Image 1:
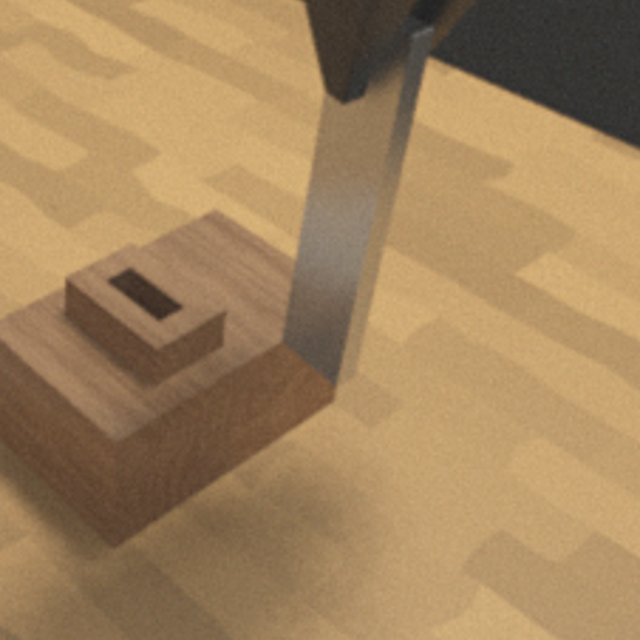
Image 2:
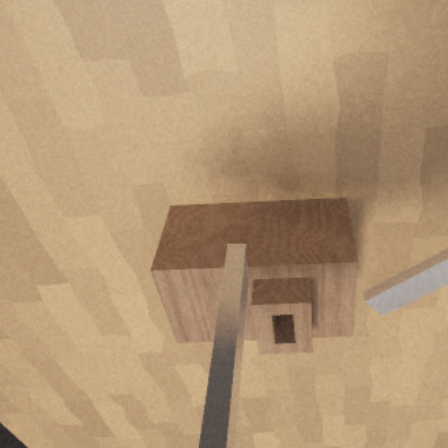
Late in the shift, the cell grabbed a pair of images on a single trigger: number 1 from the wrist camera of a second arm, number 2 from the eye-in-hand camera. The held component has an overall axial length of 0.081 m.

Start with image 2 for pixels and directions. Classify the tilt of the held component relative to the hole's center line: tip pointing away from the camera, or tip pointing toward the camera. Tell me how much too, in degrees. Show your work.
If it were straight, the held component would be seen about 50° from end-on
It's seen about 48° from end-on
Its back end leans 50 - 48 = 2° toward the camera, so its tip points away from the camera
=> 2° away

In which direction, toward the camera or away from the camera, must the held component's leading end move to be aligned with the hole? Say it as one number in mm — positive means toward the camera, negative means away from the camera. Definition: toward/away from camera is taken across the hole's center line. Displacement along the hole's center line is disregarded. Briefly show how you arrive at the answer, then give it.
Image 2: tip at (238, 262), hole at (283, 330)
Image 1: tip at (317, 359), hole at (144, 293)
Let g be the gap along the axis, d the offset away from image 2's camera, and s the offset to the right in image 2
s ≈ -16.2 mm
In image 2 it looks -19.5 mm out along the axis: 0.85 g + 0.53 d + 0.03 s = -19.5
In image 1 it looks 37.0 mm across the axis (right is positive): -0.6 d - 0.8 s = 37.0
Solving: g = 2.6 mm, d = -40.1 mm
=> -40.1

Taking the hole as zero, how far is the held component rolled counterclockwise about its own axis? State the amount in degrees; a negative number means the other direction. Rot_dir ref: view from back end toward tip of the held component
-3

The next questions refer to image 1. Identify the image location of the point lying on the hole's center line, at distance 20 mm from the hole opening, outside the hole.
(147, 222)

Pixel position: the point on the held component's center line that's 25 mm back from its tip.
(335, 268)

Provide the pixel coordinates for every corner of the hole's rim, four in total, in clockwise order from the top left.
(105, 279), (130, 266), (184, 306), (159, 321)

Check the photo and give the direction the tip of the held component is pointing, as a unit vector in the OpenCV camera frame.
[-0.02, 0.78, 0.62]

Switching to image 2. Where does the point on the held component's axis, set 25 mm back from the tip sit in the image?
(230, 335)

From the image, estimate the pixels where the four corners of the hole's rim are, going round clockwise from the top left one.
(271, 315), (293, 314), (295, 343), (275, 344)

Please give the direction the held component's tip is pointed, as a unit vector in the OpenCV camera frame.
[-0.01, -0.57, 0.82]

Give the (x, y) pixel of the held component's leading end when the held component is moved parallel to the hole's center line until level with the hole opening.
(239, 255)

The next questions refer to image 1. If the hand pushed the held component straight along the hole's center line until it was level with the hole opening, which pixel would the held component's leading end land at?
(316, 369)

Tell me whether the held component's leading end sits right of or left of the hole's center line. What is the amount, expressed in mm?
38.9 mm right

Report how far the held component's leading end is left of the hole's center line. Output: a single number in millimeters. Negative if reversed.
-38.9
